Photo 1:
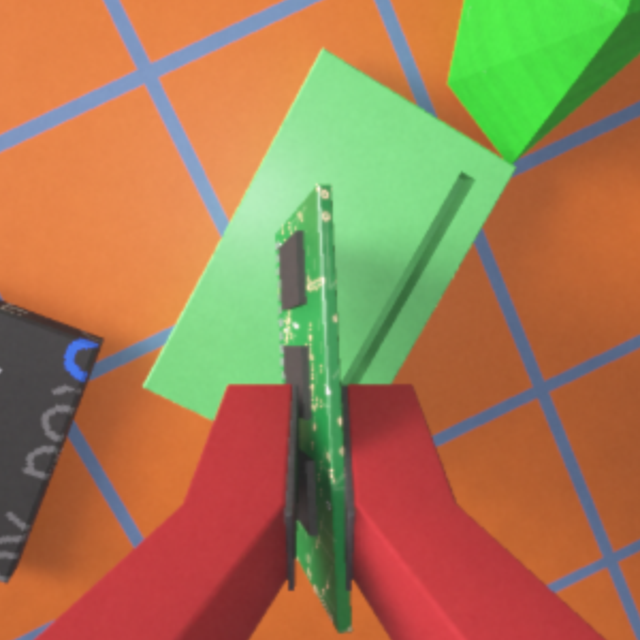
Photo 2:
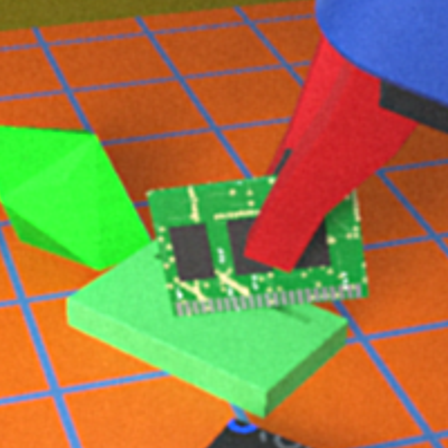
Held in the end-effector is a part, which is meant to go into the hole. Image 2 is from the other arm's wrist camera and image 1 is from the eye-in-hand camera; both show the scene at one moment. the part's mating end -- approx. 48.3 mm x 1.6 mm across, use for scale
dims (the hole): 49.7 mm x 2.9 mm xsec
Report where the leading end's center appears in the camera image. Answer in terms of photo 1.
(286, 387)
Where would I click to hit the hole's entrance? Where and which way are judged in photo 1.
(393, 306)
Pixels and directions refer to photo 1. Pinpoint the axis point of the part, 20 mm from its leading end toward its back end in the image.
(311, 397)
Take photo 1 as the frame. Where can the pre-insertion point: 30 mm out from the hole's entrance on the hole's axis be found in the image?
(445, 345)
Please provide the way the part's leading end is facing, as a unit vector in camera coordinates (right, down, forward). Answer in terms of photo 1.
[-0.21, 0.04, 0.98]
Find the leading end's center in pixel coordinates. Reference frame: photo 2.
(269, 306)
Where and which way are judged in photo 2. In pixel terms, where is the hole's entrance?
(230, 286)
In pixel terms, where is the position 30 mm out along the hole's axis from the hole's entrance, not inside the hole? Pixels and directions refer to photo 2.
(236, 185)
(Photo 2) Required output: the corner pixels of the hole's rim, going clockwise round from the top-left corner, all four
(152, 256), (159, 252), (314, 318), (307, 323)
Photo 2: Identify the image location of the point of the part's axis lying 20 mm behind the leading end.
(257, 232)
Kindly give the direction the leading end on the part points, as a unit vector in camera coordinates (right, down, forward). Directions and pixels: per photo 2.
[0.19, 0.84, 0.51]
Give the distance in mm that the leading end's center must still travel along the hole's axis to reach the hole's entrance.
8.0 mm
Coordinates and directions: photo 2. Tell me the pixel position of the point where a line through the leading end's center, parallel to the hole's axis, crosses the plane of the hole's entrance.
(267, 332)
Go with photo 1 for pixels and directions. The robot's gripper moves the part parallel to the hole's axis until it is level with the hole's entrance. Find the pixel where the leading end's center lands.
(283, 374)
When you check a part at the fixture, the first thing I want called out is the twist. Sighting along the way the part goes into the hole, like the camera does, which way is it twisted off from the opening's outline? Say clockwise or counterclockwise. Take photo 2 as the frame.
counterclockwise
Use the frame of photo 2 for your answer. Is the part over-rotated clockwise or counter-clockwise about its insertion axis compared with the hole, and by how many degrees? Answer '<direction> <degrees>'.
counter-clockwise 30
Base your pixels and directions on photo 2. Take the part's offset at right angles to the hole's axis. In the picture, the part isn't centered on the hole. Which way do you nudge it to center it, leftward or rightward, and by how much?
Leftward, 10.2 mm
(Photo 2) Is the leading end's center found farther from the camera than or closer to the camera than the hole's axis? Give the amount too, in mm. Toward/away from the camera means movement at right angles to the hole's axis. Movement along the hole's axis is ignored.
19.4 mm closer
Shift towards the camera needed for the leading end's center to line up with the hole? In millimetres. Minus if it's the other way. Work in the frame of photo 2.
-19.4
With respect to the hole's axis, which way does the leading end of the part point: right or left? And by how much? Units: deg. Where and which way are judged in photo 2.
12° right
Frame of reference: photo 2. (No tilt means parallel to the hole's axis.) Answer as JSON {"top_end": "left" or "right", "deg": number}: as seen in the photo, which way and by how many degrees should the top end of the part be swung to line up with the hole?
{"top_end": "right", "deg": 12}
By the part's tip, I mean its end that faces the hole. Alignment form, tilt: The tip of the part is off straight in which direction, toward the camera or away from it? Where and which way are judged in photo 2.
The tip is off straight by 7° toward the camera.
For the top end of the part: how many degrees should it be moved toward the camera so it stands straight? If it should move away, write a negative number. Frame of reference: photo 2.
+7°
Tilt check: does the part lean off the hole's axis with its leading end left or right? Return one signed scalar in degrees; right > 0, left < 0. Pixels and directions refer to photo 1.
-6
